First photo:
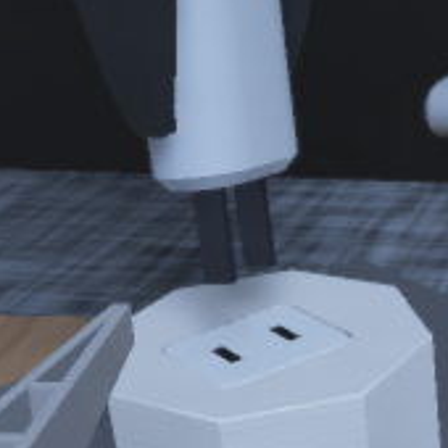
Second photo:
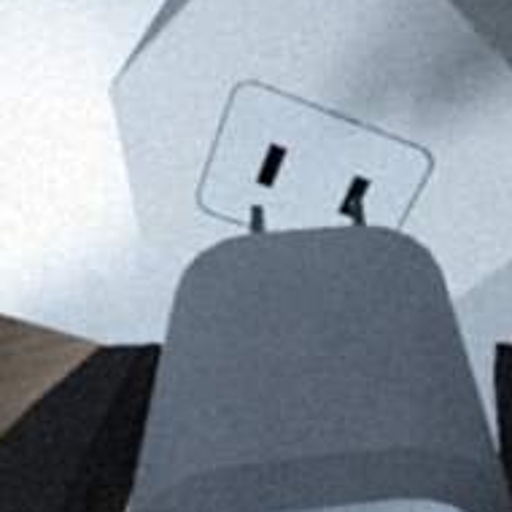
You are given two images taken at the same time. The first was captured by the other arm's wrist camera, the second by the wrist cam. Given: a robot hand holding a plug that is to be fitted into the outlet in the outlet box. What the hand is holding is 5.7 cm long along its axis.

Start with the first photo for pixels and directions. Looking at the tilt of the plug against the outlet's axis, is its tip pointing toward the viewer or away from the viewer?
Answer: toward

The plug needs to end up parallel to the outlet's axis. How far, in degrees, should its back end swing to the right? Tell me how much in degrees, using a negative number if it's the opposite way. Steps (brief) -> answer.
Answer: Tip at (241, 275)
30 mm back along its center line: (219, 111)
If it were straight, that would be at (222, 116)
The difference has a component of 2.5 px to the left
At about 5.66 px/mm, that's 2.5 / 5.66 = 0.4 mm
Its back end leans asin(0.4 / 30) = 1° that way, so its tip points to the right
Answer: 1

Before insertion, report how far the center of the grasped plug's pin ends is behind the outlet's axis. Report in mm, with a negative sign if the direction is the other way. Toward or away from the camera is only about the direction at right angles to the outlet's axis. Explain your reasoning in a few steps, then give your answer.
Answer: The first photo: tip at (241, 275), outlet at (256, 343)
The second photo: tip at (308, 221), outlet at (313, 181)
Let g be the gap along the axis, d the offset away from the first photo's camera, and s the offset to the right in the first photo
s ≈ -1.2 mm
In the first photo it looks 12.6 mm out along the axis: 0.91 g + 0.42 d = 12.6
In the second photo it looks 5.2 mm out along the axis: 0.55 g - 0.64 d + 0.53 s = 5.2
Solving: g = 12.9 mm, d = 2.0 mm
Answer: 2.0

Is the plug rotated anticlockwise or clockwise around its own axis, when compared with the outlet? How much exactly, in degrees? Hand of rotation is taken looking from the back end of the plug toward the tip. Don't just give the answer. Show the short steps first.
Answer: Across its tip, its midline runs from (227, 275) to (255, 275)
Matched to the outlet, that would run from (232, 273) to (250, 277)
So it's rolled about 25° anticlockwise
Answer: anticlockwise, 25°

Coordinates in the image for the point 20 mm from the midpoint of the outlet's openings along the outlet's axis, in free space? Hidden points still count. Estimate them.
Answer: (243, 242)

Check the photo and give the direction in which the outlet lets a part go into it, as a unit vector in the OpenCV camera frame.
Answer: [0.06, 0.94, 0.35]

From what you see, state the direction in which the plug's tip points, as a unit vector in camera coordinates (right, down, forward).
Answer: [0.10, 0.98, 0.17]

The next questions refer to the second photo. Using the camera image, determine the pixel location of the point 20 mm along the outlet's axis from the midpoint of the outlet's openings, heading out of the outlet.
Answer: (296, 267)

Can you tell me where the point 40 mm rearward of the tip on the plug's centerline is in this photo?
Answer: (319, 426)

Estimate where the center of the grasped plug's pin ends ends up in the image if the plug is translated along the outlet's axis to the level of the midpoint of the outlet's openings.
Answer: (319, 168)

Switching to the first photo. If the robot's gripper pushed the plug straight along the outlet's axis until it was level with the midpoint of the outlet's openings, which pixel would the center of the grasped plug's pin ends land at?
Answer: (249, 339)

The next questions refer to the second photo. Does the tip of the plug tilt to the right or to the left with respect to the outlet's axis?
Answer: left
